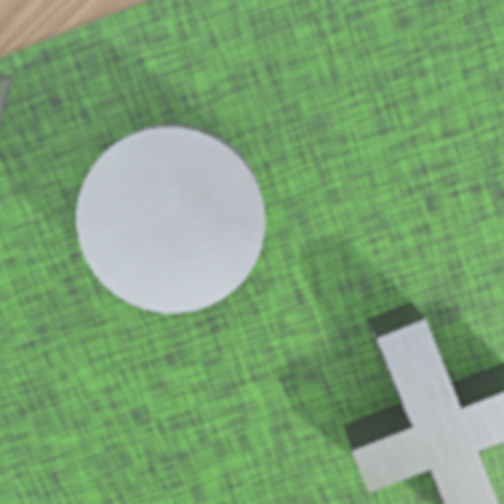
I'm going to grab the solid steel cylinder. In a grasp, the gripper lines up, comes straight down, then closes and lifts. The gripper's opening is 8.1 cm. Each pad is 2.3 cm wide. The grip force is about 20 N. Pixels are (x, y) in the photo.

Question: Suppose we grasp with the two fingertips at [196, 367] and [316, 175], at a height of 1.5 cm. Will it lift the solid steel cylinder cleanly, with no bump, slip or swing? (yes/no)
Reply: no
